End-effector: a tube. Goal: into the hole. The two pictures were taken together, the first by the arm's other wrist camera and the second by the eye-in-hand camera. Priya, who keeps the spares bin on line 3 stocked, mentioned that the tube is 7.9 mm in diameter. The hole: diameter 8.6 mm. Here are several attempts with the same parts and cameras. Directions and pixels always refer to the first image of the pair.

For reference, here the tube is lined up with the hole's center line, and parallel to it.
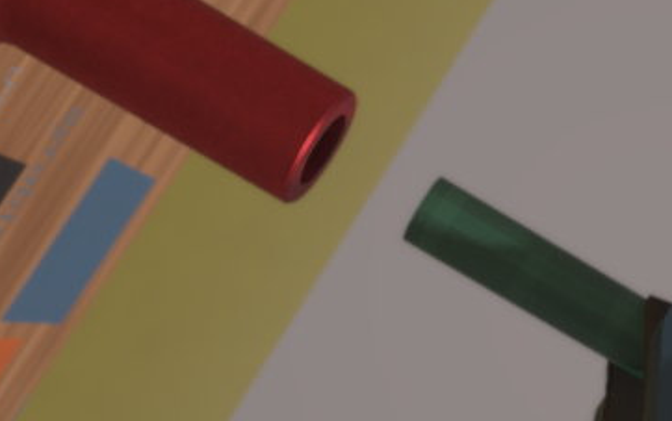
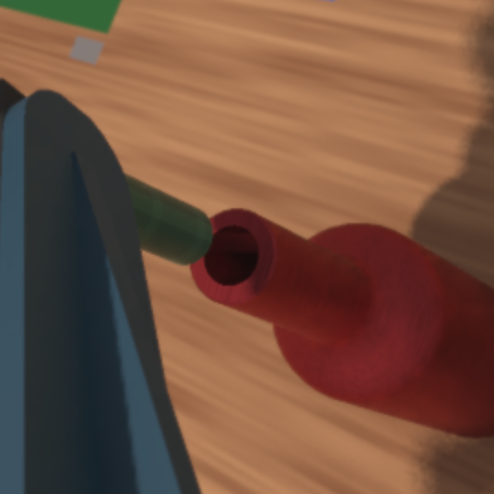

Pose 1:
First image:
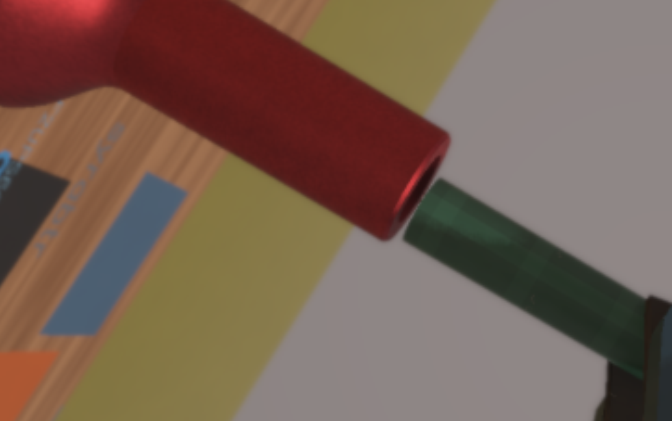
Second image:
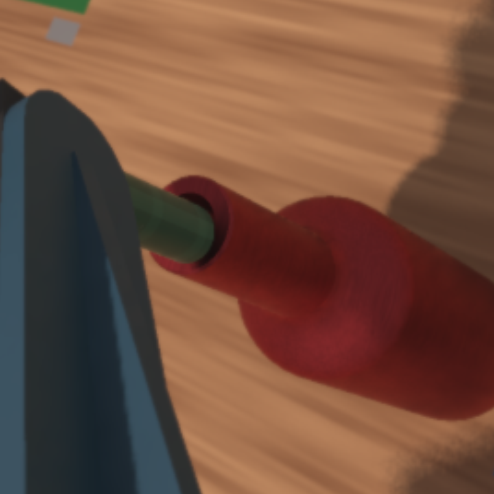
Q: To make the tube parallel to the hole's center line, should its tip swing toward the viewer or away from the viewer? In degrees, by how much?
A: 0 degrees
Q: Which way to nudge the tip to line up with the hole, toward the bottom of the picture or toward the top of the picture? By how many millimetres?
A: Up, 2 mm
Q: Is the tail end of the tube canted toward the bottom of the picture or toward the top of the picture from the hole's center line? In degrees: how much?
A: 0 degrees

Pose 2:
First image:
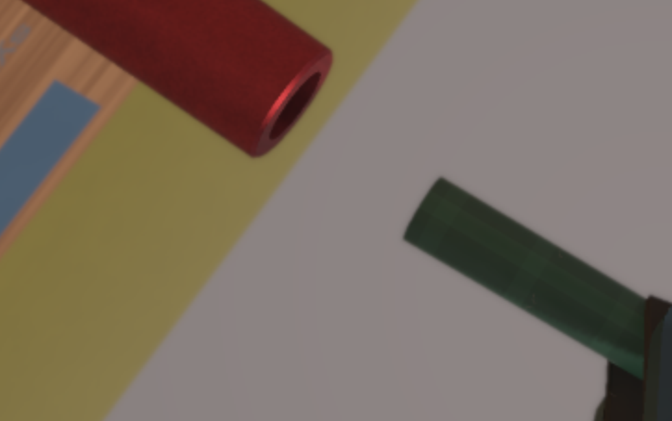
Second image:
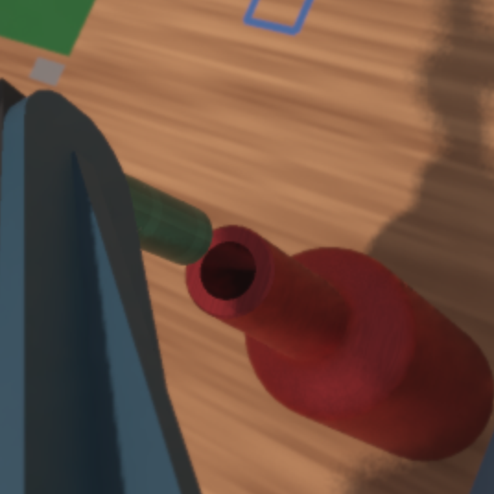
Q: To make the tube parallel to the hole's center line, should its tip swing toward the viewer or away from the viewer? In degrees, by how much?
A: Toward, 4 degrees
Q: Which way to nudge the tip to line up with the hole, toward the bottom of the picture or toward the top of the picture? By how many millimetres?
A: Up, 1 mm
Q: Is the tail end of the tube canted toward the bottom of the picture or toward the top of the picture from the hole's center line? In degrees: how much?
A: Up, 4 degrees
